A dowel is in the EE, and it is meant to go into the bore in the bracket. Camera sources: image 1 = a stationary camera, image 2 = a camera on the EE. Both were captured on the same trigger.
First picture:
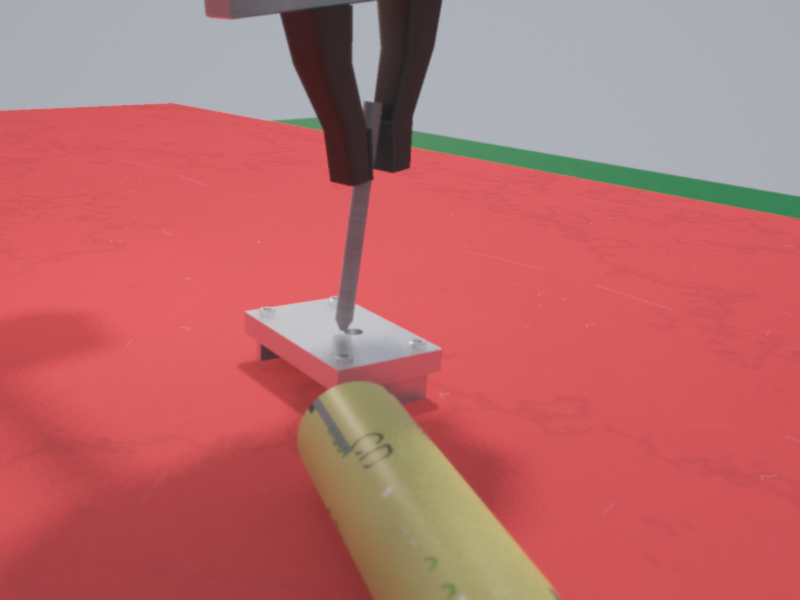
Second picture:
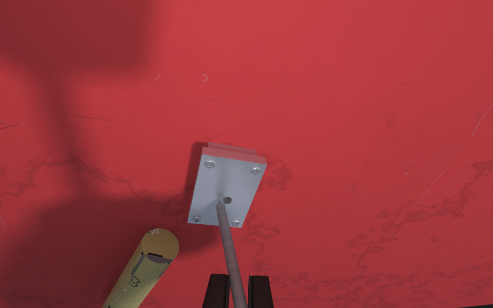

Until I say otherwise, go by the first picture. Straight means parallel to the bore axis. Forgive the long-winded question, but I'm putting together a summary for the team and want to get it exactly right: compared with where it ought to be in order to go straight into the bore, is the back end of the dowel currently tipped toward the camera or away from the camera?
Away
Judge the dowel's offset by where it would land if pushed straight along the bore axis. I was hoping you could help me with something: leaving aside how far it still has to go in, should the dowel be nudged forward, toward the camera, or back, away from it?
back
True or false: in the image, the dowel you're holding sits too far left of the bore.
True
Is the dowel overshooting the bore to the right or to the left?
left
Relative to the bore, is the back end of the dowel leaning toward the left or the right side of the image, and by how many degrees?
Toward the right side, 5 degrees
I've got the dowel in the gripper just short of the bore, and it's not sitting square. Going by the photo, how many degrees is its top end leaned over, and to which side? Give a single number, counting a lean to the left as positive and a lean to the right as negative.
-5°
